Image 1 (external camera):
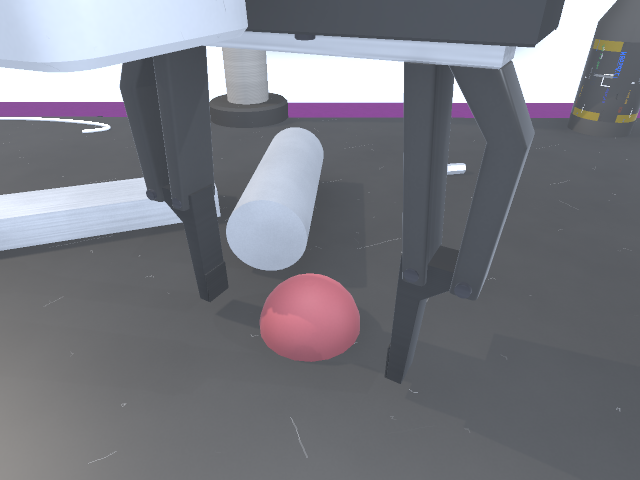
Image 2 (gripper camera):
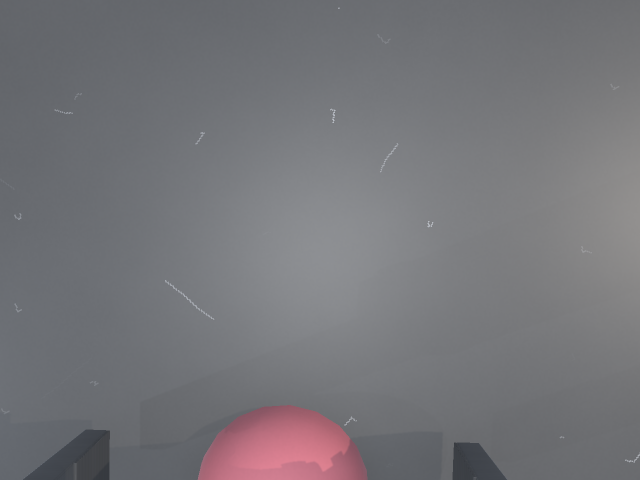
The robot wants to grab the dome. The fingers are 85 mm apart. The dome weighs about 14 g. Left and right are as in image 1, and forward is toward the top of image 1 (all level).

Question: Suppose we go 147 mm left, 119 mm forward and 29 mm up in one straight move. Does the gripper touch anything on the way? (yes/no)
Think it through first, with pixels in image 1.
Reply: Path of the gripper's tip: (296, 326) to (69, 161)
Height above the table: 7 mm to 36 mm
After 24 mm, a finger hits the dome at (347, 321).
Answer: yes
